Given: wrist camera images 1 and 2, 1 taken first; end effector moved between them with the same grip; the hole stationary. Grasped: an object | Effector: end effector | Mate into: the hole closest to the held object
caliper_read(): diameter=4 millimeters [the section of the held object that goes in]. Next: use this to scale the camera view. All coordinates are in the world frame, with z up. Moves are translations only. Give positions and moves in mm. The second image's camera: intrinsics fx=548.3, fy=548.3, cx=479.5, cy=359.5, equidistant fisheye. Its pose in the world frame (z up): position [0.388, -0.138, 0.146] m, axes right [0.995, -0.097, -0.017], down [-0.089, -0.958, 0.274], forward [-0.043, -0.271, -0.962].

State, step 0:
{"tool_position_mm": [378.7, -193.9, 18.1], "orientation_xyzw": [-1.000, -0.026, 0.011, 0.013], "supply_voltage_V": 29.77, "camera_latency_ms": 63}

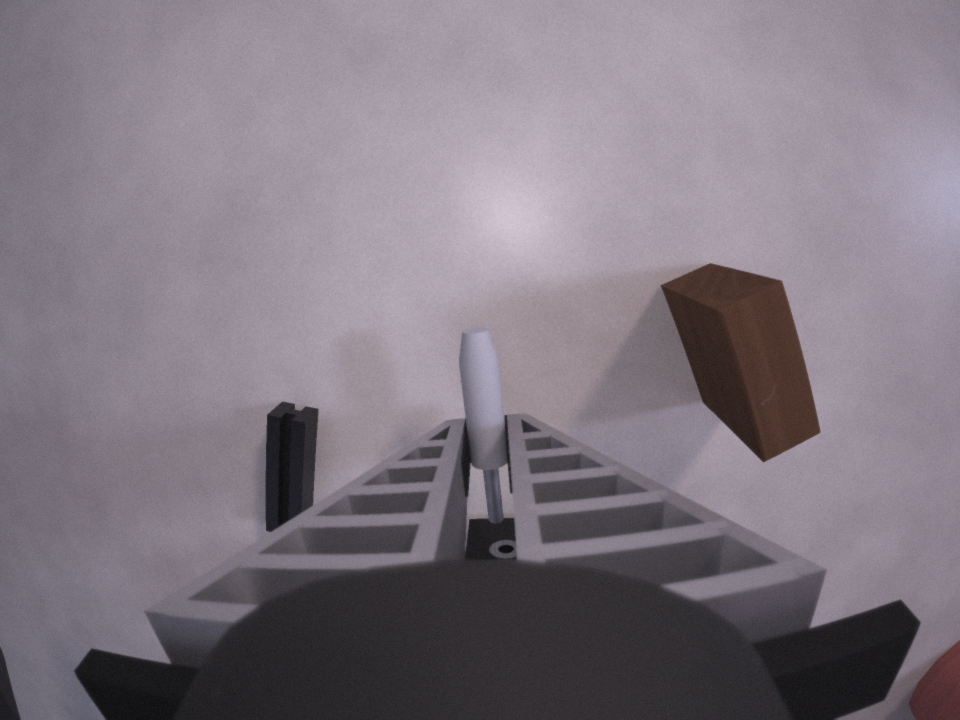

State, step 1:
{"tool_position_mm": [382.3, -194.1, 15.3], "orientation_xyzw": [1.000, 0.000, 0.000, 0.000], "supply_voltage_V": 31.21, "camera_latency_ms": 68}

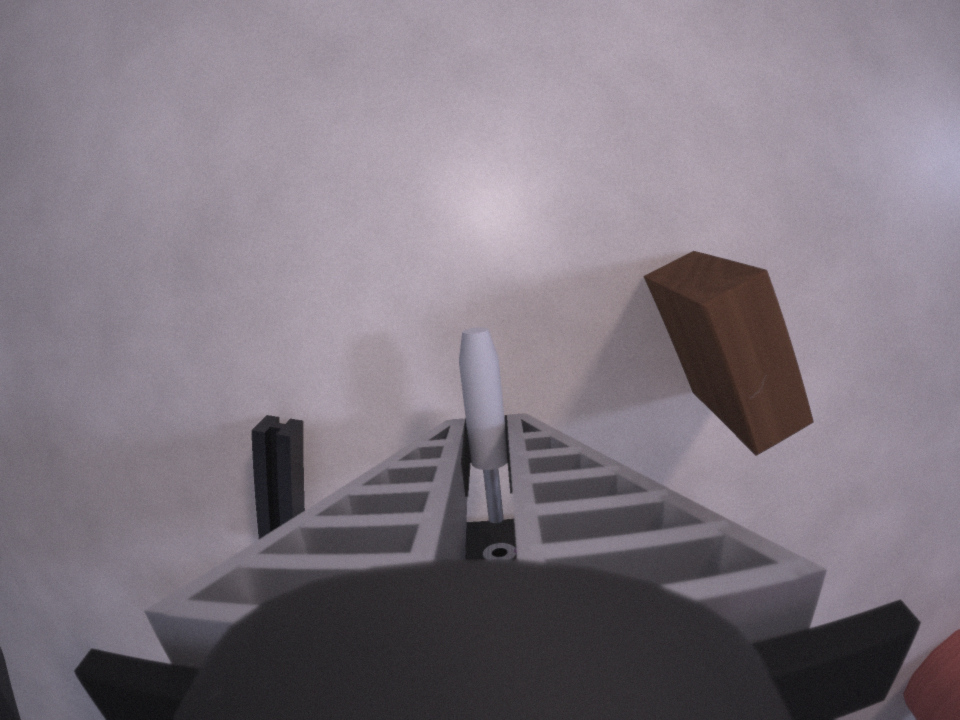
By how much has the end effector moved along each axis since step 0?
[3.6, -0.2, -2.8]
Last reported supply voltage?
31.21 V
